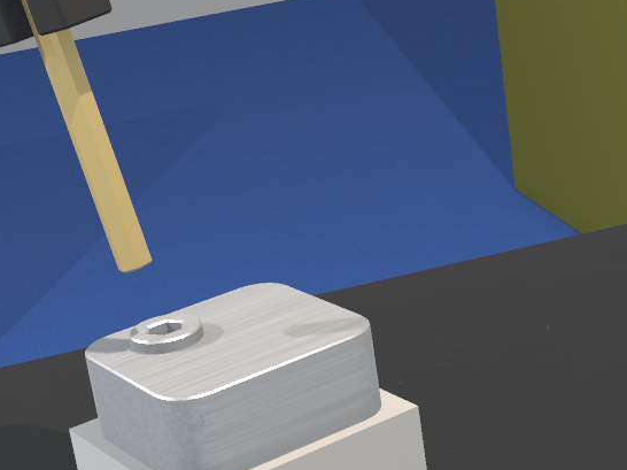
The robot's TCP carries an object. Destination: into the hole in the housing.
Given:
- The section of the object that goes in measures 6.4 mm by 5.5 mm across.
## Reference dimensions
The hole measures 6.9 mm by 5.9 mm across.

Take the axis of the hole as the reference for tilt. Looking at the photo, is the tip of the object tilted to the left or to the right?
To the right.
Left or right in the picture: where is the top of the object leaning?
Left
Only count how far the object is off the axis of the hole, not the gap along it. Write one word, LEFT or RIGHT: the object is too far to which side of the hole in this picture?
LEFT
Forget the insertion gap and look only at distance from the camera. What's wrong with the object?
Too close to the camera.
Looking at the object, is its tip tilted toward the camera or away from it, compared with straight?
toward
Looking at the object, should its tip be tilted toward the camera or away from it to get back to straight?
away
